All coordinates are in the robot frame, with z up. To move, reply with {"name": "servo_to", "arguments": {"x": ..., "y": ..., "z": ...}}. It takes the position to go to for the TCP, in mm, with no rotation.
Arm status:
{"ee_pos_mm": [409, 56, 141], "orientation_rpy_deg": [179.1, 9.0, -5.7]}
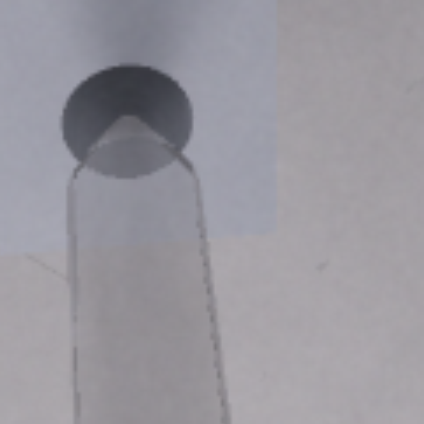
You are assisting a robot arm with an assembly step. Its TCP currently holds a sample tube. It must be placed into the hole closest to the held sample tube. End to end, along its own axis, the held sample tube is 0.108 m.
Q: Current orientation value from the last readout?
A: [179.1, 9.0, -5.7]
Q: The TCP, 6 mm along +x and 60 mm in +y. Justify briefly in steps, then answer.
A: Now at [409, 56, 141]
Move by [6, 60, 0]
x: 409 + 6 = 415
y: 56 + 60 = 116
z: 141 + 0 = 141
Answer: {"name": "servo_to", "arguments": {"x": 415, "y": 116, "z": 141}}
